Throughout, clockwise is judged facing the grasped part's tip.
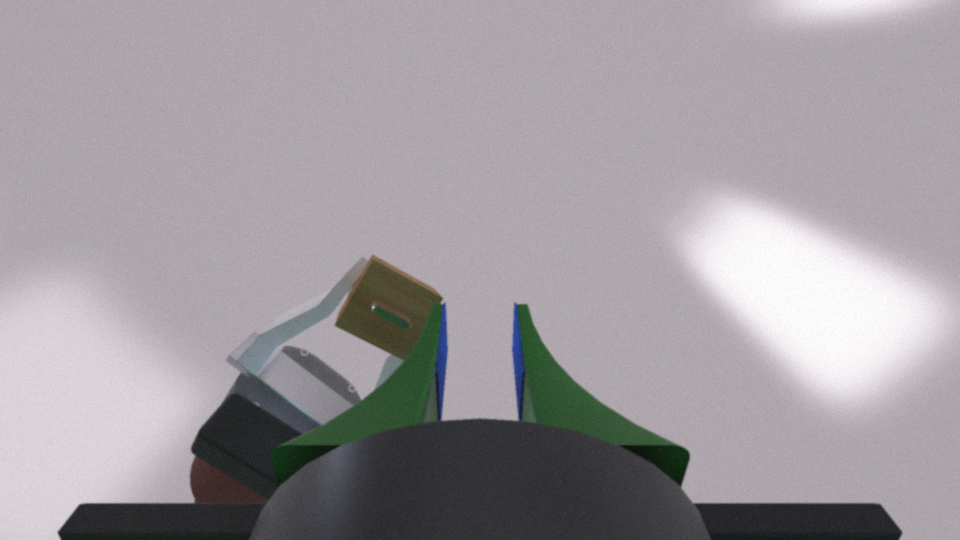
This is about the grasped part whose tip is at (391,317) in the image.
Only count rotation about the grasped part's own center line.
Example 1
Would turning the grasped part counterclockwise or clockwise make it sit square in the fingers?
Clockwise

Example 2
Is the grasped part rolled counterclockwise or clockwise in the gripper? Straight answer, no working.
Counterclockwise
